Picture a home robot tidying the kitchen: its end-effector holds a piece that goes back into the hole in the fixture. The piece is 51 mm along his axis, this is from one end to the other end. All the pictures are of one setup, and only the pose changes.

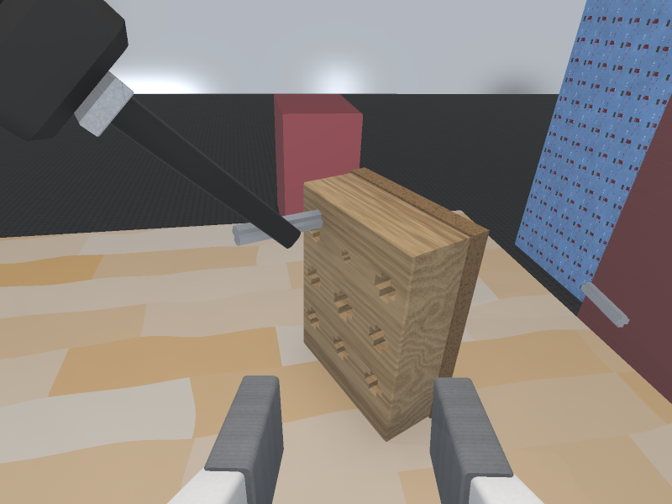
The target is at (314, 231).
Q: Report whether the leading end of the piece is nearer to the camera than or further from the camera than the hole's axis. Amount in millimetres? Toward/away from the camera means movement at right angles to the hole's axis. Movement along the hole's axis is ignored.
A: nearer, 9.6 mm
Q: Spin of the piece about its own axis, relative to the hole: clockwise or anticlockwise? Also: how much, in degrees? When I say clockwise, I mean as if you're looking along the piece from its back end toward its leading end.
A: clockwise, 16 deg
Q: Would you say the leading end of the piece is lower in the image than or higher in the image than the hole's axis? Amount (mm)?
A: higher, 6.8 mm
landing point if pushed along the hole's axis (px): (318, 218)
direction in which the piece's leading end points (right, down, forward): [0.84, -0.22, 0.49]

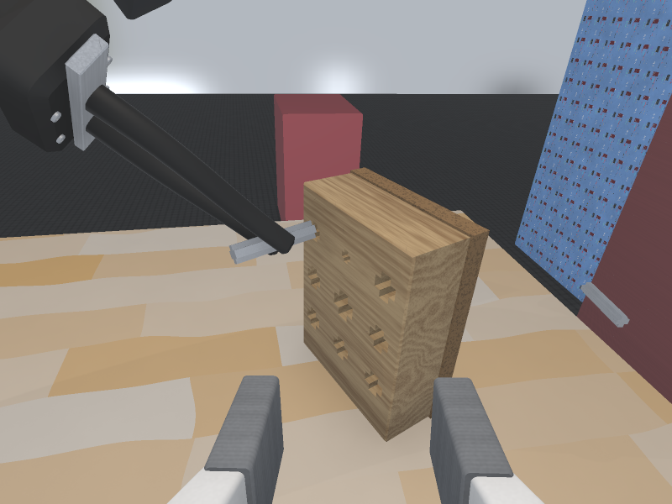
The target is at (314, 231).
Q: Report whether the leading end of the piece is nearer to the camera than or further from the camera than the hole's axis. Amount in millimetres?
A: nearer, 1.0 mm
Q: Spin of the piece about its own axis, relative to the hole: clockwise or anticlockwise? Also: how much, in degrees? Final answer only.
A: anticlockwise, 30 deg
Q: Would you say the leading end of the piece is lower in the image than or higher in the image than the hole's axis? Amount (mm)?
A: higher, 1.7 mm
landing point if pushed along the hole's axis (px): (314, 228)
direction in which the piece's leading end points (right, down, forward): [0.84, -0.31, 0.46]

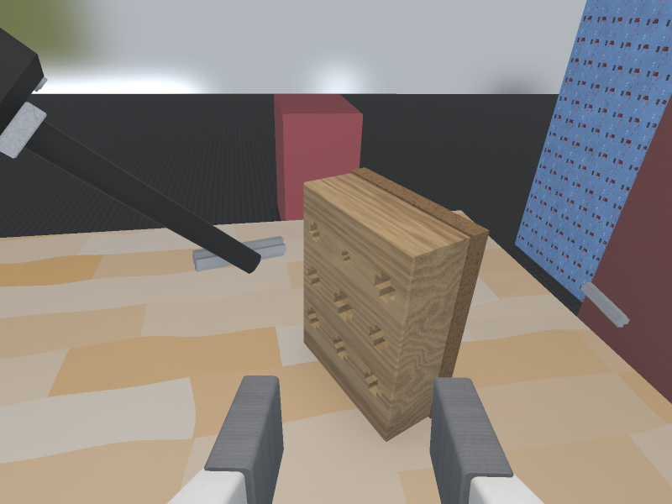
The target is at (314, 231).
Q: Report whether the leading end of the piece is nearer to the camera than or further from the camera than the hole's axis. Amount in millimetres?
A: further, 2.6 mm
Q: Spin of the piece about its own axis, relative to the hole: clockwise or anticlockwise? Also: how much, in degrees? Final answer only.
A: anticlockwise, 11 deg
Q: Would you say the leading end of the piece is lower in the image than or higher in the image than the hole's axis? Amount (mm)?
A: lower, 3.4 mm
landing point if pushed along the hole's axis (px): (314, 237)
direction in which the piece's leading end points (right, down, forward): [0.87, -0.17, 0.46]

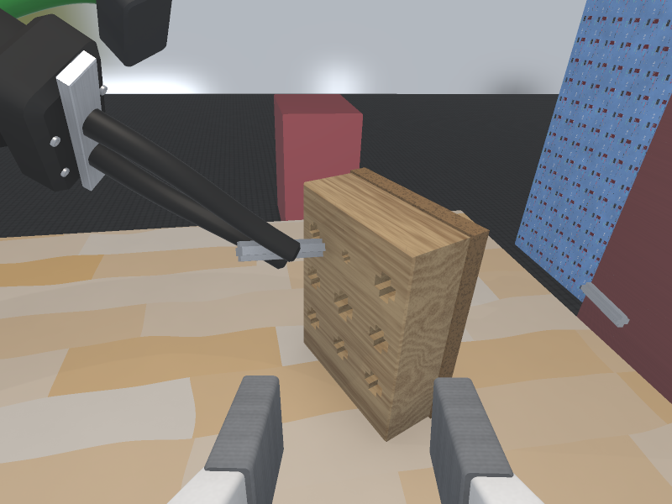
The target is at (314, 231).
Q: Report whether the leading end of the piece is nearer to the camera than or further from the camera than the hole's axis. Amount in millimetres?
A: nearer, 4.9 mm
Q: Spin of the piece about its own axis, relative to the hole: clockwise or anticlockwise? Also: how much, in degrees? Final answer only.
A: anticlockwise, 31 deg
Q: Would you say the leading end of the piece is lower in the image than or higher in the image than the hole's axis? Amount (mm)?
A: lower, 10.7 mm
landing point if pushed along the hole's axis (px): (322, 247)
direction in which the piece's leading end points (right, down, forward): [0.85, -0.05, 0.52]

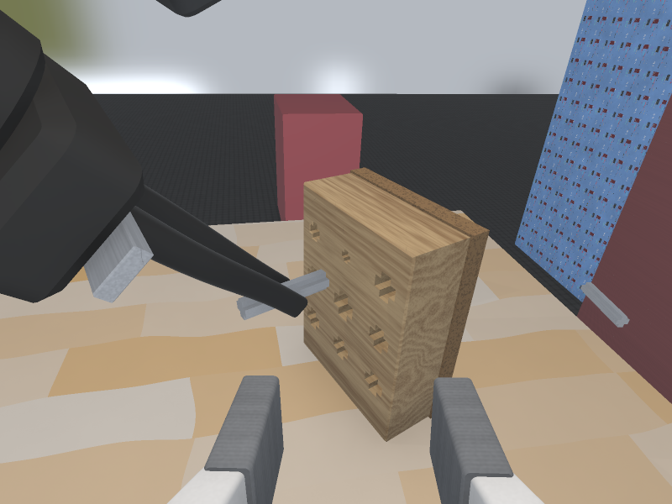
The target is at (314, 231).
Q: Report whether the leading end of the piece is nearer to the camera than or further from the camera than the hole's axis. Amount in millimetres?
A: nearer, 14.6 mm
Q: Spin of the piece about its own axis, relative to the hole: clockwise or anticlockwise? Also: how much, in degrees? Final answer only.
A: anticlockwise, 5 deg
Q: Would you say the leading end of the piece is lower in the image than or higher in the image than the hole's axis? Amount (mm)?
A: lower, 29.0 mm
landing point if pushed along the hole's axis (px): (338, 273)
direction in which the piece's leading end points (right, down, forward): [0.82, -0.28, 0.50]

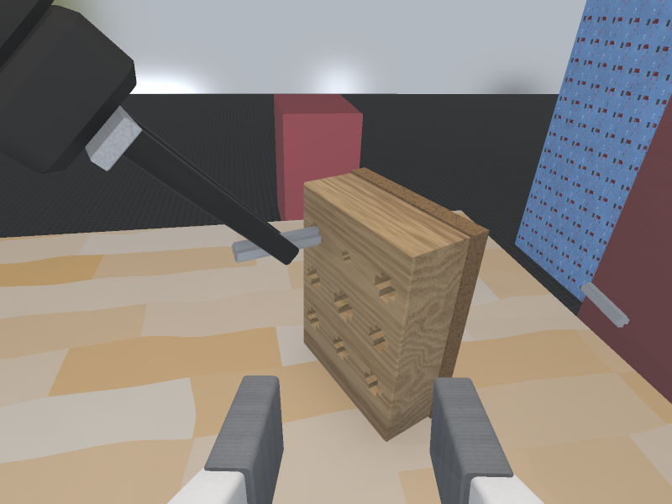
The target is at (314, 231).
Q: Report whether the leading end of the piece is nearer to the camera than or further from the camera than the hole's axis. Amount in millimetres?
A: nearer, 3.4 mm
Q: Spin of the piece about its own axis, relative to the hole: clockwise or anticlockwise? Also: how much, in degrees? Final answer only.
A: 0 deg
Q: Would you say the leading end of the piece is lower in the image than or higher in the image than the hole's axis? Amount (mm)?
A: lower, 2.9 mm
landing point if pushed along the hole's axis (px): (318, 235)
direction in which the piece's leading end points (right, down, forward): [0.88, -0.21, 0.42]

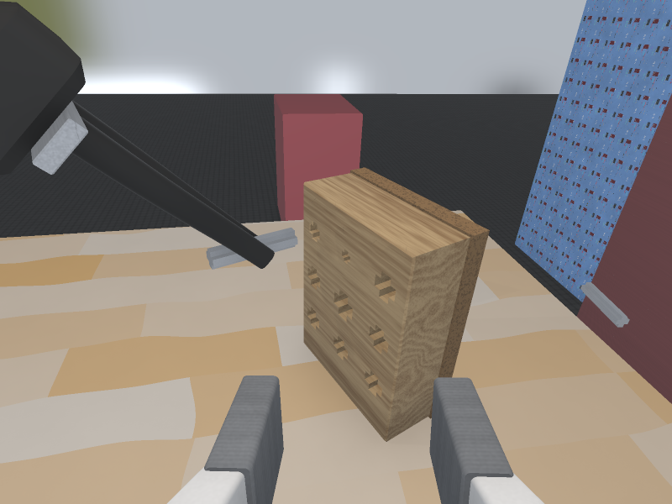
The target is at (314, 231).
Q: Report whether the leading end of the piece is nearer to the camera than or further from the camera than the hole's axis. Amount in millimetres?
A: 0.0 mm
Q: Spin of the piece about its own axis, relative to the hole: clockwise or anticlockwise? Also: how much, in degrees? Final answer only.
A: 0 deg
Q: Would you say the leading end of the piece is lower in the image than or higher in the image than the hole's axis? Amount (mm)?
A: 0.0 mm
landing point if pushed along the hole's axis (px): (314, 231)
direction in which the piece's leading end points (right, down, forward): [0.84, -0.25, 0.49]

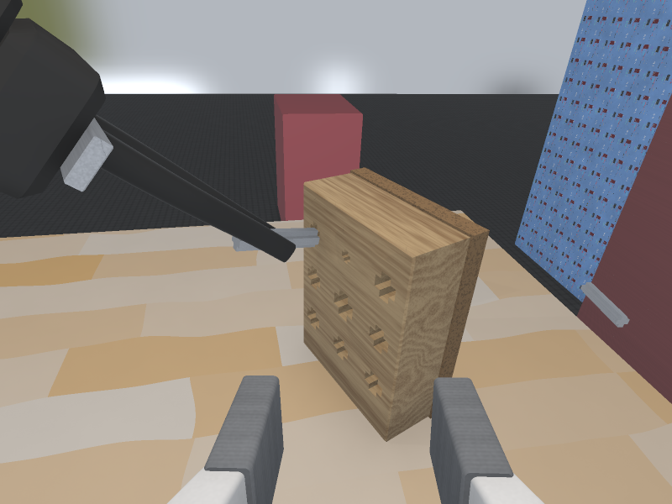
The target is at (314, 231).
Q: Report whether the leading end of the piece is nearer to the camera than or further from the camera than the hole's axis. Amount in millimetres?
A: nearer, 0.7 mm
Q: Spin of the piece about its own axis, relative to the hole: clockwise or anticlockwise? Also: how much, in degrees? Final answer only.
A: 0 deg
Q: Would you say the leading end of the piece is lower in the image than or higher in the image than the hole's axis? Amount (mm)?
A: lower, 3.5 mm
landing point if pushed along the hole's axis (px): (316, 236)
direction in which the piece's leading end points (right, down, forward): [0.81, -0.06, 0.58]
